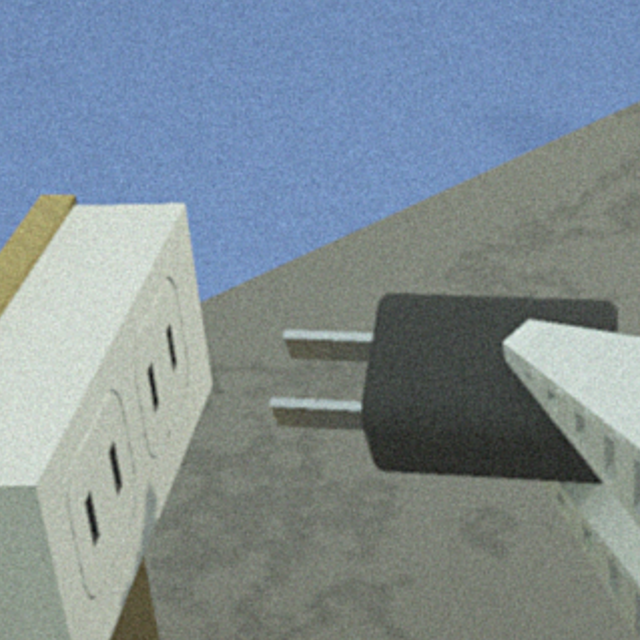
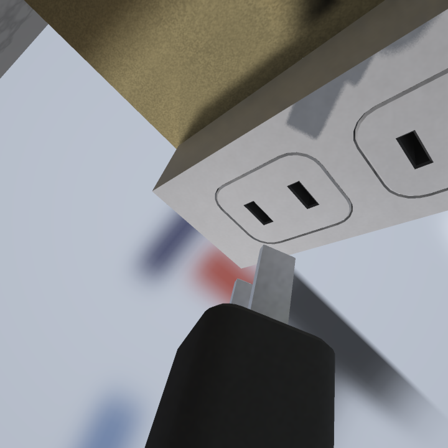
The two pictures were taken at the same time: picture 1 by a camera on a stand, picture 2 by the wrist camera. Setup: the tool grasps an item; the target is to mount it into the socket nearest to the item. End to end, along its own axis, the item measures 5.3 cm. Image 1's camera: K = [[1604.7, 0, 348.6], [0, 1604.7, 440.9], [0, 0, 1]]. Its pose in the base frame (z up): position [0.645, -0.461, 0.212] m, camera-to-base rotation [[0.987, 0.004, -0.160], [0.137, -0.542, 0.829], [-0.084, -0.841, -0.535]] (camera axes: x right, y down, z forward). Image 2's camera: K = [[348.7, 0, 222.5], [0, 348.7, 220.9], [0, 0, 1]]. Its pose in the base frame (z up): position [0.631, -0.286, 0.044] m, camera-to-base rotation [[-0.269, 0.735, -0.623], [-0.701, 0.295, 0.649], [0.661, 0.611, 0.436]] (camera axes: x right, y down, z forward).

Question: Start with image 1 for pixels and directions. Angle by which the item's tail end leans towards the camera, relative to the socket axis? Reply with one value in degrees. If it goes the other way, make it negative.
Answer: 3
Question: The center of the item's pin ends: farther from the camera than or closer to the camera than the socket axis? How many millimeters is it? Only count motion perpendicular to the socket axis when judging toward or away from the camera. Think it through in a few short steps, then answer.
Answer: Image 1: tip at (279,377), socket at (162,367)
Image 2: tip at (263,269), socket at (279,204)
Let g be the gap along the axis, d the offset away from image 1's camera, and s the offset downward in image 1
s ≈ 1.7 mm
In image 1 it looks 18.5 mm out along the axis: 0.96 g + 0.27 d = 18.5
In image 2 it looks -0.3 mm across the axis (right is positive): -0.97 d - 0.26 s = -0.3
Solving: g = 19.3 mm, d = -0.1 mm
So: 0.1 mm closer
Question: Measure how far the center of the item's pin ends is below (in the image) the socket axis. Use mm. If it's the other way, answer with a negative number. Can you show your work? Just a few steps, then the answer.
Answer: Tip at (279,377), socket at (162,367)
Gap along the axis ≈ 19.3 mm
Pushed straight in, it lands at (162,378)
Its miss has a component of 10.7 px down in the image
Scale that way ≈ 6.21 px/mm
Offset = 10.7 / 6.21 = 1.7 mm
So: 1.7
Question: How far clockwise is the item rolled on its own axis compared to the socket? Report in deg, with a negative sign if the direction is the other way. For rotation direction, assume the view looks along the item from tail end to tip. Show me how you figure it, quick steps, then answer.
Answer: Across its tip, its midline runs from (271,416) to (287,340)
Matched to the socket, that would run from (268,400) to (290,355)
So it's rolled about 28° counterclockwise
So: -28
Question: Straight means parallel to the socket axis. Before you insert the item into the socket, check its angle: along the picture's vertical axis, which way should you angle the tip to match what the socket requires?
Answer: Down
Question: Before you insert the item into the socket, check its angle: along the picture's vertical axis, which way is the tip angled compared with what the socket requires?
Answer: Up
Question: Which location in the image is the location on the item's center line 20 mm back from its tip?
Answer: (403,383)
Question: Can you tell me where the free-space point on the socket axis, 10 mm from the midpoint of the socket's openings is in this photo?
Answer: (223,367)
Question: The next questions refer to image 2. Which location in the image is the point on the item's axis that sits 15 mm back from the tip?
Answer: (249,342)
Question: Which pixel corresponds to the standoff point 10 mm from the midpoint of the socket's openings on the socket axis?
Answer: (272,238)
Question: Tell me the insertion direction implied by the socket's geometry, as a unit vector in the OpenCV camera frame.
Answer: [0.27, -0.73, 0.62]
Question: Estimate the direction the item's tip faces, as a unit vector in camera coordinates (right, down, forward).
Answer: [0.23, -0.70, 0.67]
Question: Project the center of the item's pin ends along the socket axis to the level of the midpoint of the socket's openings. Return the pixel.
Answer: (279,199)
